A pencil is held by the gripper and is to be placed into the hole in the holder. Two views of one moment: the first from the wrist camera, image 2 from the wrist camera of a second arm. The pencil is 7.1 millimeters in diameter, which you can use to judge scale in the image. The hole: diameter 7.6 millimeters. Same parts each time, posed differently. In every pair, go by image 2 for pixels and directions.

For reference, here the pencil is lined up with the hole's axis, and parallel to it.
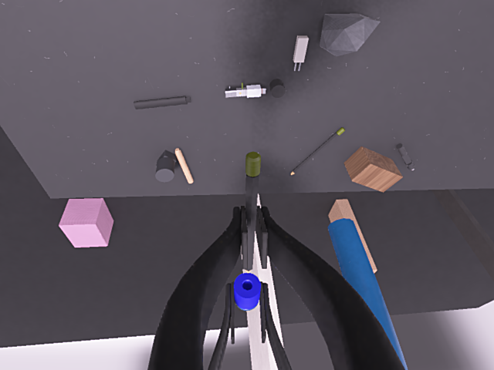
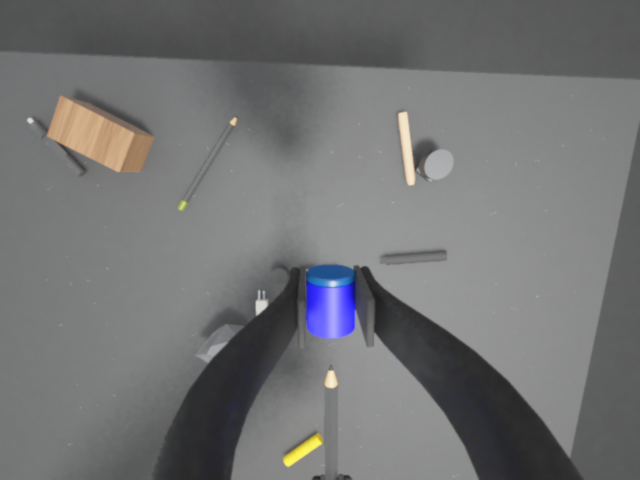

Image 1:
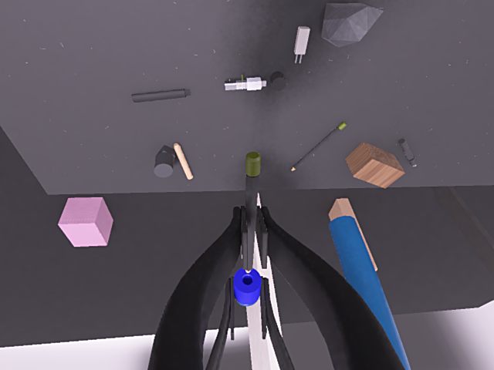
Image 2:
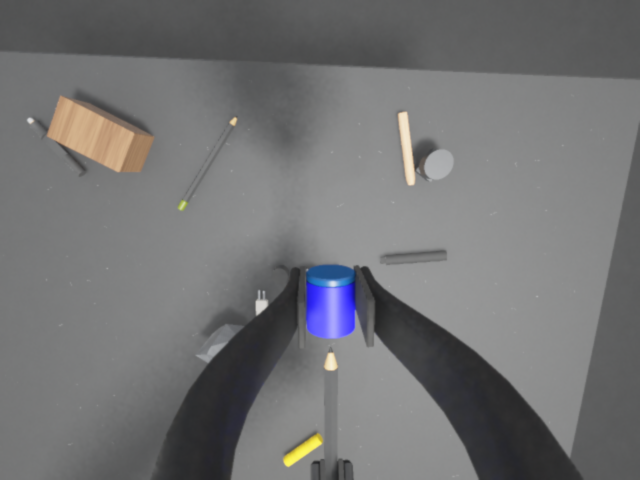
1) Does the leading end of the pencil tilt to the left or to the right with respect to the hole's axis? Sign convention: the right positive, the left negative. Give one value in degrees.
0

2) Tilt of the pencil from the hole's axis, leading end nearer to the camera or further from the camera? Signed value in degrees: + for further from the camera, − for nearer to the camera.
0

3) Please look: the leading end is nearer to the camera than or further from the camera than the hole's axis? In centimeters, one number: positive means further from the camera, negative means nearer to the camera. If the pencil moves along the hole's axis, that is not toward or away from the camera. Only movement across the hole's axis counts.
-0.01
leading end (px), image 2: [330, 347]

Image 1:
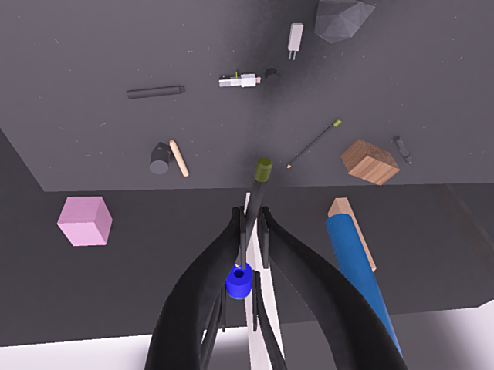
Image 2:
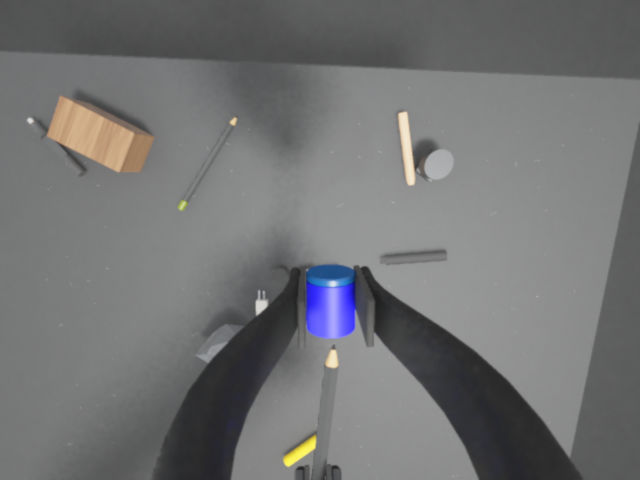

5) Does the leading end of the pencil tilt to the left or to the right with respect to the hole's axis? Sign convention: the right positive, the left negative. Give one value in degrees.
+6

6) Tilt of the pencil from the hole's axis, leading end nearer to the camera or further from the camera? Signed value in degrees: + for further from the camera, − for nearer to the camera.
+5

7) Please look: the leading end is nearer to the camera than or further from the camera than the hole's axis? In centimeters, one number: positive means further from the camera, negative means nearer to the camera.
+0.02
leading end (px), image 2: [334, 344]

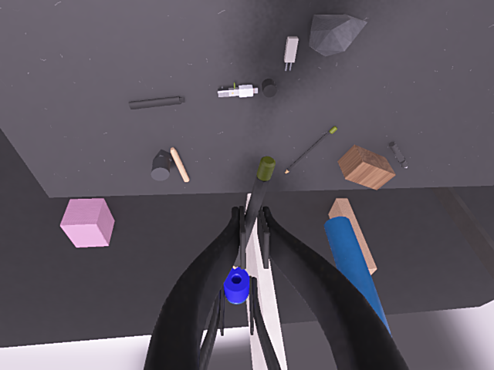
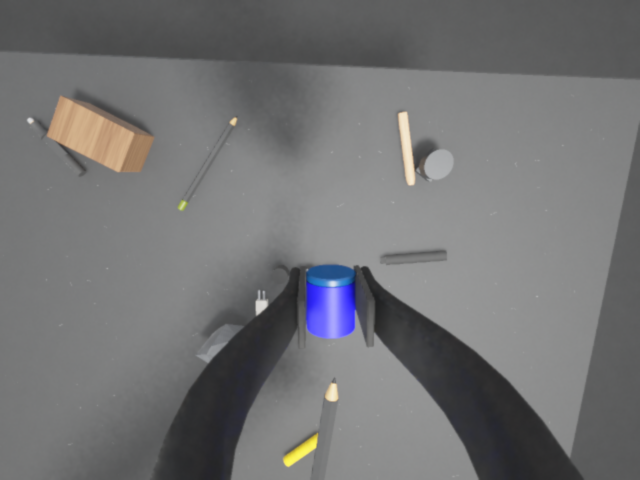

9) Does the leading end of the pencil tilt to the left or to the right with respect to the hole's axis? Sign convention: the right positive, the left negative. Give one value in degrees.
+9

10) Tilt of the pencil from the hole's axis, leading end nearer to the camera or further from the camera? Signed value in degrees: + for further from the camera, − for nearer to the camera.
+4

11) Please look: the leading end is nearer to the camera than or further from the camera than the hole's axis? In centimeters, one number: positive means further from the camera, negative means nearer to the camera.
-0.33
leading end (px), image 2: [334, 378]
